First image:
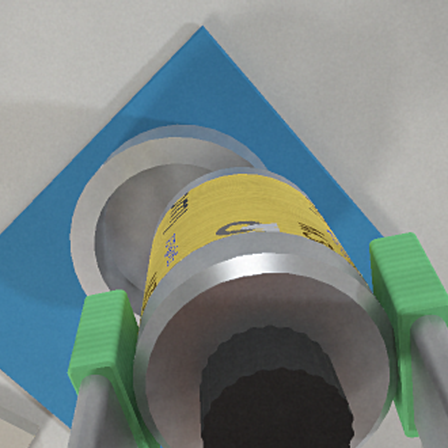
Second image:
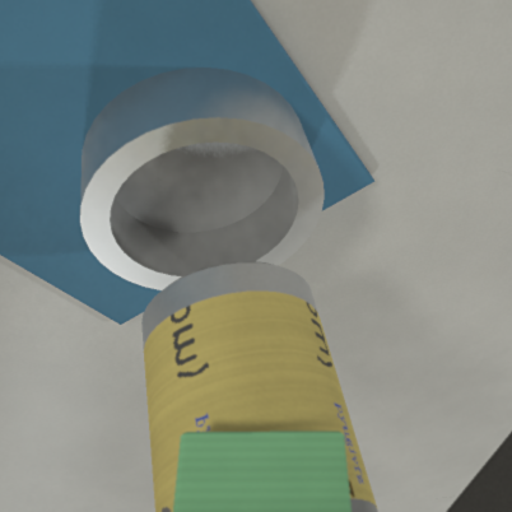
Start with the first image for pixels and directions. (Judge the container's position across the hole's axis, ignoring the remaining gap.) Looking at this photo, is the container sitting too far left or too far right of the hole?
It's sitting too far right.
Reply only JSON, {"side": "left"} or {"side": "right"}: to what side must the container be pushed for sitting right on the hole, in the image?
{"side": "left"}
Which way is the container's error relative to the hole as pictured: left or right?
Right
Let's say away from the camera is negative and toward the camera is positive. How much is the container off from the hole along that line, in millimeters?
+6.1 mm
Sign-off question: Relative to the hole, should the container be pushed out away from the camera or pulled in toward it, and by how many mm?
Out away from the camera, 6.1 mm
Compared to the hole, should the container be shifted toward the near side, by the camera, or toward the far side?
Toward the far side, 6.1 mm.
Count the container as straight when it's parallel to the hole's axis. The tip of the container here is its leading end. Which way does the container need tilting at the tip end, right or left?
Right
